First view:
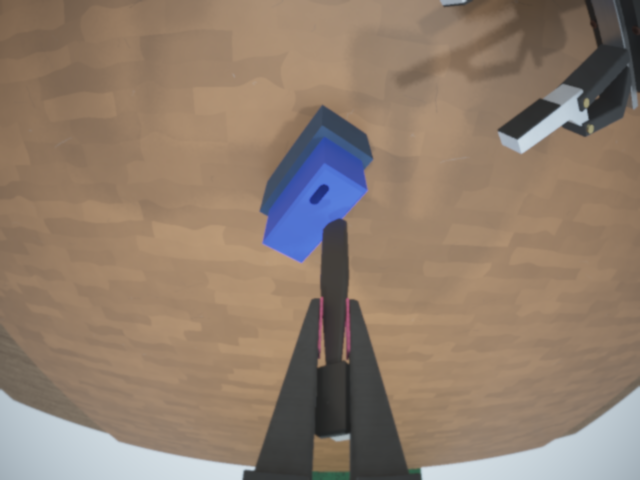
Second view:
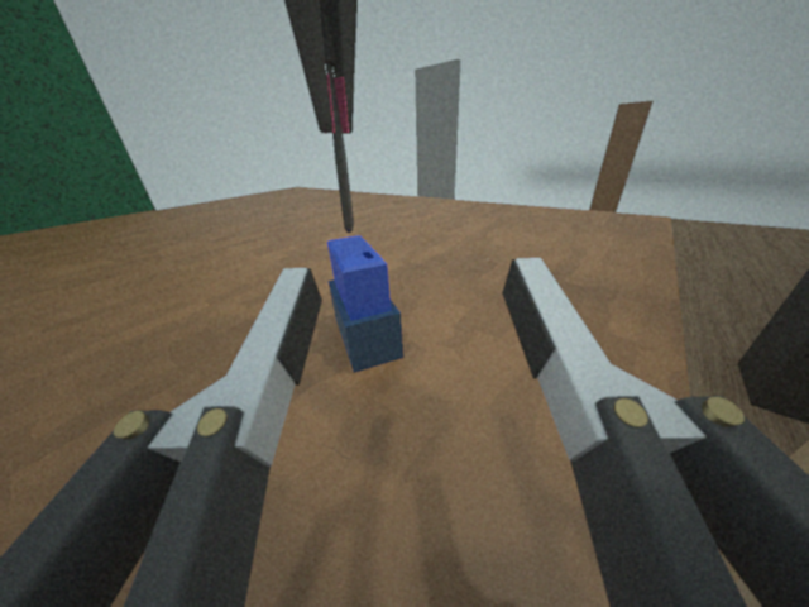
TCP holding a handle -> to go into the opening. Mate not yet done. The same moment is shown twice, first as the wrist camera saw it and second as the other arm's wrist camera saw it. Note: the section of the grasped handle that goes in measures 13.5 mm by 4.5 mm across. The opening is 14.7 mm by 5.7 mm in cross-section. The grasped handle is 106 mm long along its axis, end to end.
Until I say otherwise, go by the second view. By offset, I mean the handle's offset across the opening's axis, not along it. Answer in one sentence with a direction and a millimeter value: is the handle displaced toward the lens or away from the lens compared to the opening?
It is displaced 2.1 mm toward the lens.
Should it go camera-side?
No.
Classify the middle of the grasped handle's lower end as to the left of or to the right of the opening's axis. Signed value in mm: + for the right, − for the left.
-9.4
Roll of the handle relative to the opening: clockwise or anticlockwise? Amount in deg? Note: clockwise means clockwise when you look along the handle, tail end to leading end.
Clockwise, 25°
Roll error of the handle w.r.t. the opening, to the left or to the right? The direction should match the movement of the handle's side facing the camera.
Left
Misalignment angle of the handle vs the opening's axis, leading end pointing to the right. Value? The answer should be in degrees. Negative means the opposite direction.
-1
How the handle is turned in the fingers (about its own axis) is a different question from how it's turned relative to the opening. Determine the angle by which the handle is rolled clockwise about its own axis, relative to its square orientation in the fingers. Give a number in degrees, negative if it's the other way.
-32
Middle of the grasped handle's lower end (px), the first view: [334, 222]
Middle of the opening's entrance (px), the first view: [319, 194]
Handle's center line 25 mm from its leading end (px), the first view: [334, 255]
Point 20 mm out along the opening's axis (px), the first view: [318, 216]
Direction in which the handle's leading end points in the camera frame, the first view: [0.03, -0.64, 0.77]
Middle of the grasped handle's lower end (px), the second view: [350, 231]
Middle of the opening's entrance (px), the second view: [368, 255]
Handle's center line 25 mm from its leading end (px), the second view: [344, 188]
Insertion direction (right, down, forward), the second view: [0.05, 0.86, 0.50]
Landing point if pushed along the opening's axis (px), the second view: [353, 257]
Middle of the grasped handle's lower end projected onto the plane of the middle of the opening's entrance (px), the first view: [334, 203]
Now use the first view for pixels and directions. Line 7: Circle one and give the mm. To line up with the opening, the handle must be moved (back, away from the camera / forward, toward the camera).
Forward, toward the camera, 5.5 mm
